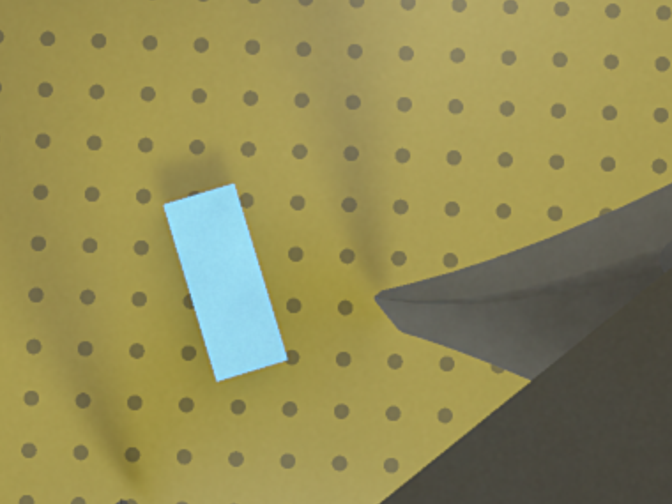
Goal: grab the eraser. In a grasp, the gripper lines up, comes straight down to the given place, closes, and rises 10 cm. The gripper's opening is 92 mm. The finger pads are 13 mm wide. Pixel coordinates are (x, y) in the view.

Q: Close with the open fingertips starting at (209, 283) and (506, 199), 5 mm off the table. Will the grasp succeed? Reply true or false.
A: false
